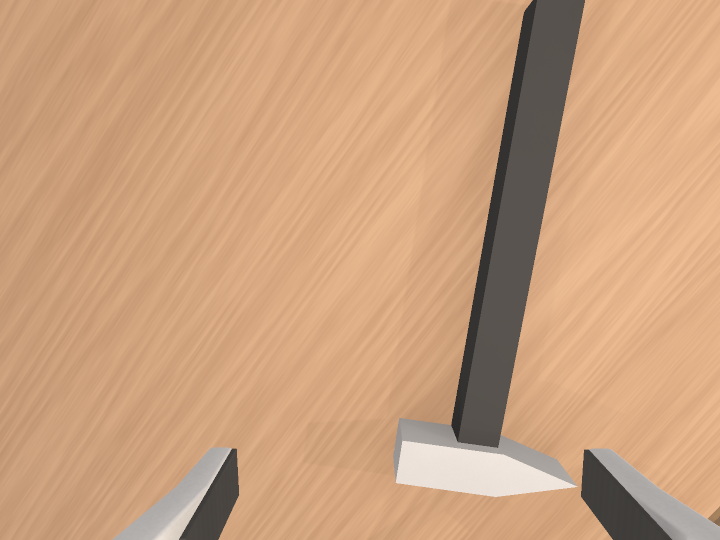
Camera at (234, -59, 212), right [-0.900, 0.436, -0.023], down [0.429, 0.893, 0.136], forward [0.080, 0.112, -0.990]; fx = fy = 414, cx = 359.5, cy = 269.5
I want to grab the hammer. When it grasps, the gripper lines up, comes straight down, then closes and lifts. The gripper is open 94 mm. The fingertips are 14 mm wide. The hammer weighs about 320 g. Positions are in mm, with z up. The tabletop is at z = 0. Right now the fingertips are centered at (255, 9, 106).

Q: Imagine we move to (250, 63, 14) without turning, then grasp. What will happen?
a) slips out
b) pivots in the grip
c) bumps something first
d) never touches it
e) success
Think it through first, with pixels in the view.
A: Open fingertips: (352, 443) and (538, 444)
Their height above the table: 14 mm
Way in: clear.
The fingers overlap it by 8 mm from their tips.
Width at the pads: 56 mm
Once gripped, the pads press on it about 15° from head-on.
Weight: about 320 g
Center of mass: (471, 429), 11 mm horizontally from the middle of where it's gripped
The pads can hold that.
Answer: e

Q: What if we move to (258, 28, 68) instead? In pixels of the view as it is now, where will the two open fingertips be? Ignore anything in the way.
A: (286, 453) and (540, 453)

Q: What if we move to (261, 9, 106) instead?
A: (219, 479) and (561, 481)

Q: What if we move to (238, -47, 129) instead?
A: (148, 272) and (614, 269)

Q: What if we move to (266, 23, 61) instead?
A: (267, 439) and (509, 440)

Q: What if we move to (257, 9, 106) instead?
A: (233, 473) and (576, 474)

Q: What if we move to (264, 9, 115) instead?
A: (199, 503) and (566, 505)

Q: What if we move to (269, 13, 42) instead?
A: (260, 399) and (478, 399)
